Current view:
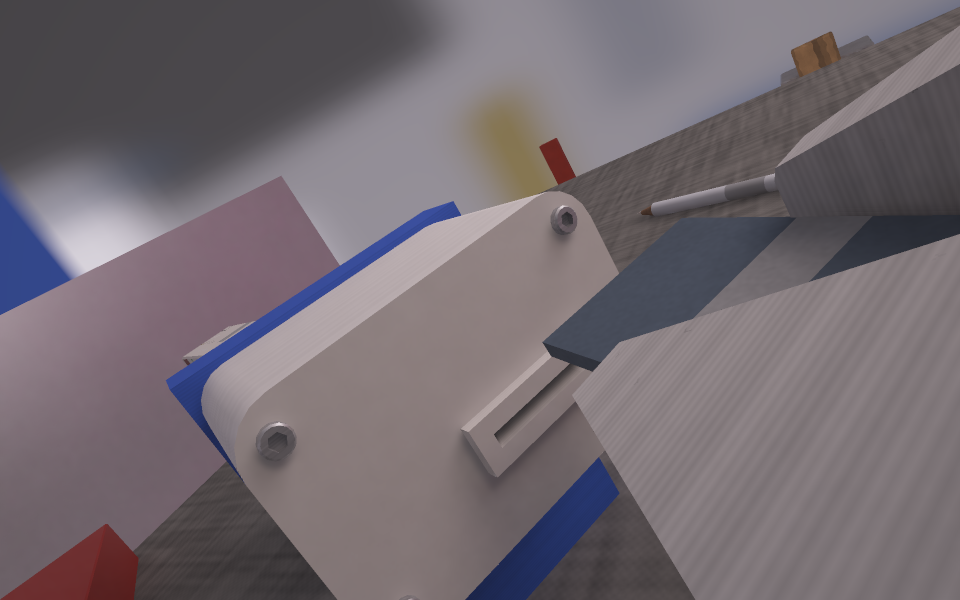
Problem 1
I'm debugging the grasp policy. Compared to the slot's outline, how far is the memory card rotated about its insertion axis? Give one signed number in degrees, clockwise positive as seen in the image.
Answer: -4°
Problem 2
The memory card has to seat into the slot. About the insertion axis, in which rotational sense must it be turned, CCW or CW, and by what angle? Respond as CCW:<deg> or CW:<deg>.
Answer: CW:4
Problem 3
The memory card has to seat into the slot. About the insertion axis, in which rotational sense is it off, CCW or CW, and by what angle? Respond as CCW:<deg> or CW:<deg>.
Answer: CCW:4
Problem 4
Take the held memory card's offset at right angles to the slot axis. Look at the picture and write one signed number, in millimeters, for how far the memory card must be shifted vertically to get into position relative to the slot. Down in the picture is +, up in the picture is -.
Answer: +14.3 mm
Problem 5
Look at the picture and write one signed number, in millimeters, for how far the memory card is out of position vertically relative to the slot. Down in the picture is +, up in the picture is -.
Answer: -14.3 mm
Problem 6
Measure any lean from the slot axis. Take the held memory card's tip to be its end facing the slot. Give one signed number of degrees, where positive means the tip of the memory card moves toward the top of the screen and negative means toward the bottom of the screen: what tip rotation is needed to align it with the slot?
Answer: -8
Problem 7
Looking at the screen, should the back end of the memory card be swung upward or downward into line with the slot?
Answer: upward
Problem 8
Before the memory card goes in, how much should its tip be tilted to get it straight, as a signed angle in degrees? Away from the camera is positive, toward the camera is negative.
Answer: -4°
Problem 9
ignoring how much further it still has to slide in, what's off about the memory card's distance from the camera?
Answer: it's too close
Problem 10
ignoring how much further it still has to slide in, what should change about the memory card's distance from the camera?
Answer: make it farther
